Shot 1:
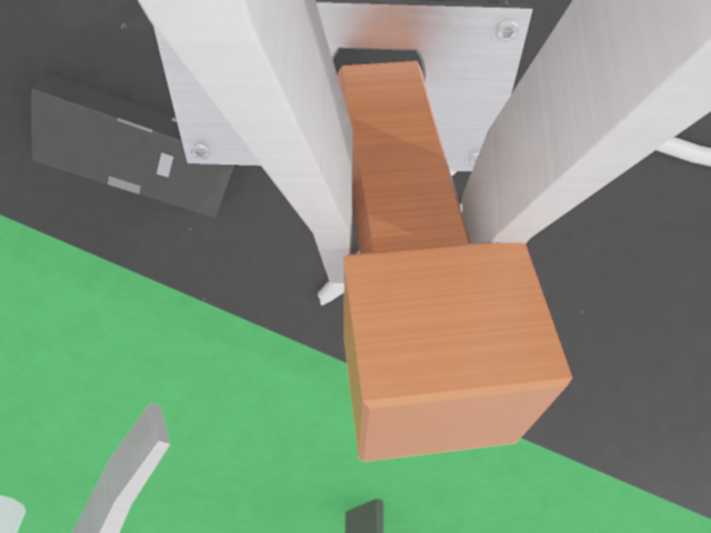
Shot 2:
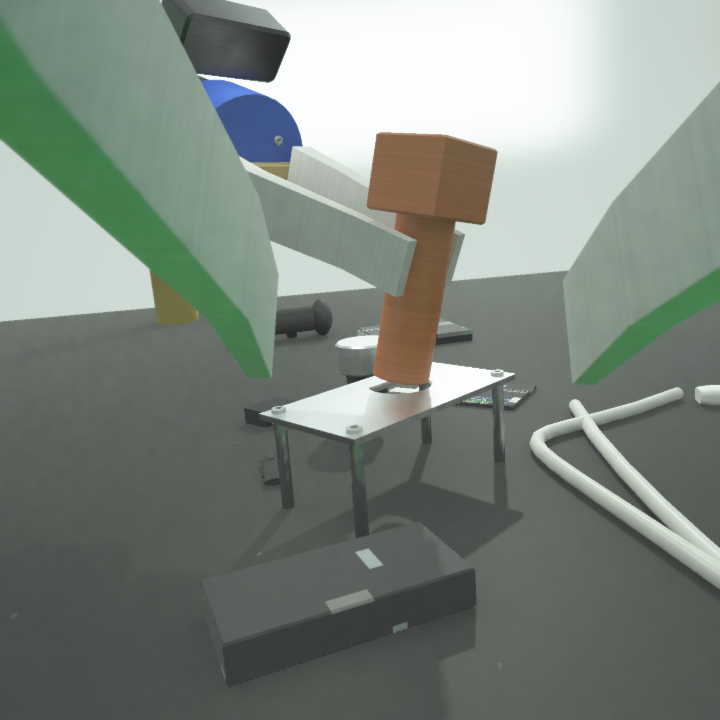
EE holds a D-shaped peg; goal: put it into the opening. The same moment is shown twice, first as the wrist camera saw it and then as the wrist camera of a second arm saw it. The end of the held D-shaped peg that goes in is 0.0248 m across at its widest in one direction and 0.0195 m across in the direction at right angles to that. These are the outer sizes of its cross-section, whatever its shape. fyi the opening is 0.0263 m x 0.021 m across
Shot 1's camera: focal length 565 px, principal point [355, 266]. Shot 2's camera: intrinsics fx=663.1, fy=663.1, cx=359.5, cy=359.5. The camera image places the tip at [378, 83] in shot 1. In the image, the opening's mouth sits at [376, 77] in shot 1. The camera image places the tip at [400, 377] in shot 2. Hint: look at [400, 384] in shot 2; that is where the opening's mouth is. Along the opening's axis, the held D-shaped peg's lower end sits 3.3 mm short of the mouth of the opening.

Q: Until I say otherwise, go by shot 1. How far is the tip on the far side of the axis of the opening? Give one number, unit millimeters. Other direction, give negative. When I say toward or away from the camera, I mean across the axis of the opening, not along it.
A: 0.1
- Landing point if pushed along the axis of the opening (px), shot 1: [378, 77]

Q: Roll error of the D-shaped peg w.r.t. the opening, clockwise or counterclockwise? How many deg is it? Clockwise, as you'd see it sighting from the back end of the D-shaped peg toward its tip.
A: Counterclockwise, 0.7 deg
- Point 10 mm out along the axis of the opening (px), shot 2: [398, 362]
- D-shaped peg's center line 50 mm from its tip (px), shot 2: [418, 261]

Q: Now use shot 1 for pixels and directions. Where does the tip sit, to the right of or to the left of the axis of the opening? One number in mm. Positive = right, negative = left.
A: 0.4
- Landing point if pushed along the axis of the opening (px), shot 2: [400, 384]
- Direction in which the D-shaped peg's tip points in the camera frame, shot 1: [-0.12, -0.83, 0.54]
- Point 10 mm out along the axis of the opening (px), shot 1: [376, 96]

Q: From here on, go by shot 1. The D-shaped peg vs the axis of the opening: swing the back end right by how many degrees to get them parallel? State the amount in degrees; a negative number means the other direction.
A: -7.6
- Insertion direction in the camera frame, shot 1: [0.02, -0.74, 0.67]
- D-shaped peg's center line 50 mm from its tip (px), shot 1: [408, 224]

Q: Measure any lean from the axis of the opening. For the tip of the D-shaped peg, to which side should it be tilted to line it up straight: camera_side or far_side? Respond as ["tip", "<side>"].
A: ["tip", "far_side"]

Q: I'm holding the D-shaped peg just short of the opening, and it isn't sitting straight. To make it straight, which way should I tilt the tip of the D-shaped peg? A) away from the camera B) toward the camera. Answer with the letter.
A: A
